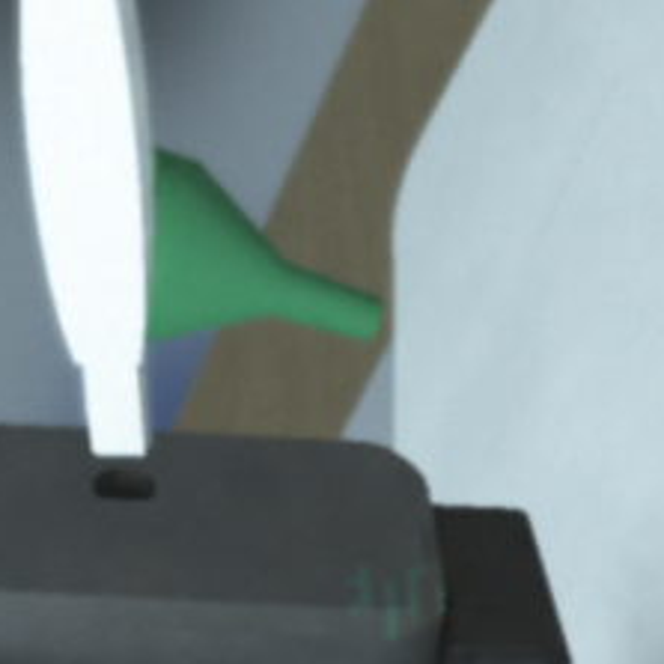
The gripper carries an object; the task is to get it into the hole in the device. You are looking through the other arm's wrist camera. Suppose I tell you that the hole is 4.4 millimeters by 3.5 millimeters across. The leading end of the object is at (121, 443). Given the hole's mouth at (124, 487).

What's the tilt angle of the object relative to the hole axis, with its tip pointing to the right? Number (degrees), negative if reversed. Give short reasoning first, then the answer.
Tip at (121, 443)
30 mm back along its center line: (81, 53)
If it were straight, that would be at (141, 30)
The difference has a component of 57.6 px to the left
At about 17.34 px/mm, that's 57.6 / 17.34 = 3.3 mm
Its tail end leans asin(3.3 / 30) = 6° that way, so its tip points to the right
Answer: 6
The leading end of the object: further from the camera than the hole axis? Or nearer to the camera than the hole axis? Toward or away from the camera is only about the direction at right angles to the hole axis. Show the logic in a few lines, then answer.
Tip at (121, 443), hole at (124, 487)
Gap along the axis ≈ 5.9 mm
Pushed straight in, it lands at (118, 514)
Its miss has a component of 27.8 px nearer to the camera
Scale that way ≈ 9.43 px/mm
Offset = 27.8 / 9.43 = 2.9 mm
Answer: Nearer
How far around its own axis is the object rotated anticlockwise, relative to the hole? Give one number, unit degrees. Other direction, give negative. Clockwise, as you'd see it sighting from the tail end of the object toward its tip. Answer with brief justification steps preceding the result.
Across its tip, its midline runs from (92, 442) to (150, 444)
Matched to the hole, that would run from (92, 444) to (151, 442)
So it's rolled about 5° clockwise
Answer: -5
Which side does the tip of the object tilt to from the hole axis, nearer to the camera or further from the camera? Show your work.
Tip at (121, 443)
30 mm back along its center line: (81, 53)
If it were straight, that would be at (141, 30)
The difference has a component of 21.1 px nearer to the camera
At about 7.95 px/mm, that's 21.1 / 7.95 = 2.7 mm
Its tail end leans asin(2.7 / 30) = 5° that way, so its tip points further from the camera
Answer: Further
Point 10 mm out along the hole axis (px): (130, 365)
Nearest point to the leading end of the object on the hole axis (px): (127, 416)
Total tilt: 8°
